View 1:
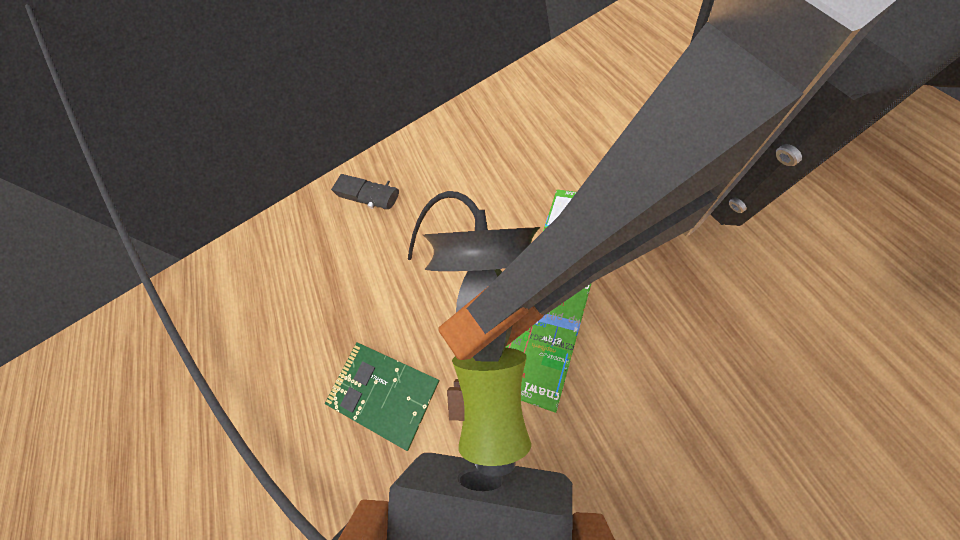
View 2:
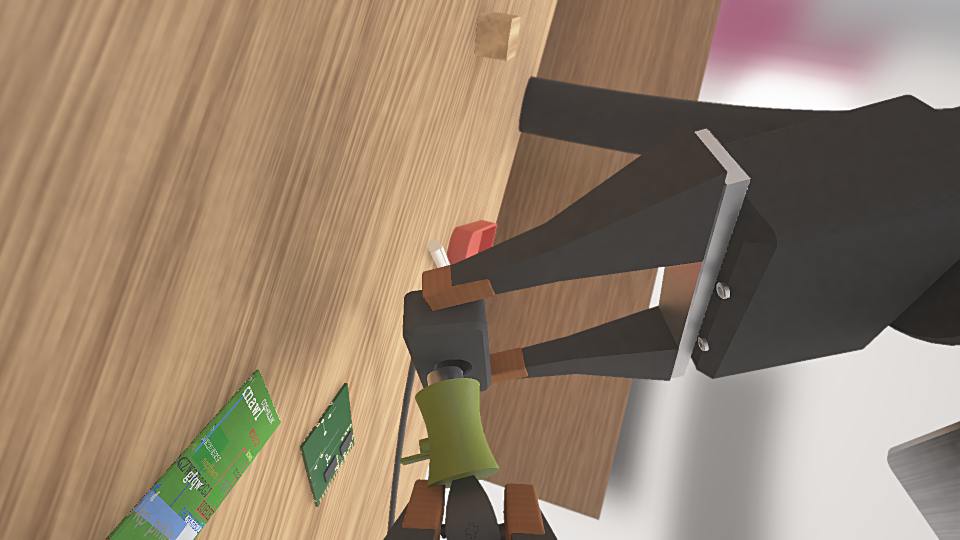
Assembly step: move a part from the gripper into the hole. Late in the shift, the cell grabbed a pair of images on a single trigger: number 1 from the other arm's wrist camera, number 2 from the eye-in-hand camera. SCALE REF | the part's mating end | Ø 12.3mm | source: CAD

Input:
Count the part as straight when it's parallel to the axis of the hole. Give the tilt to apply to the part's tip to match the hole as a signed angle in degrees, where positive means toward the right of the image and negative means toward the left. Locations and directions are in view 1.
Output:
-6°
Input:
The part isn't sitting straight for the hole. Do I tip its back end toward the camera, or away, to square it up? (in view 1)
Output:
Away
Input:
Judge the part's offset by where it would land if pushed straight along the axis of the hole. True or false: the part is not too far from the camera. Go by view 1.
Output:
False
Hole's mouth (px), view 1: [480, 478]
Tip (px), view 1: [495, 464]
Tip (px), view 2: [444, 373]
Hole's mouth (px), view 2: [453, 368]
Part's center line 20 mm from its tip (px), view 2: [455, 433]
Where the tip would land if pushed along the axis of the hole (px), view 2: [444, 364]
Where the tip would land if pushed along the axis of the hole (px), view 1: [495, 476]
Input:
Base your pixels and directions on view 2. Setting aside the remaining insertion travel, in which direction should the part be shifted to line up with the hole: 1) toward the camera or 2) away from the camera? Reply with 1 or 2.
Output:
2
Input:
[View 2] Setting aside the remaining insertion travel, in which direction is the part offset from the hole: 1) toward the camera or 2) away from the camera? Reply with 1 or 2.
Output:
1
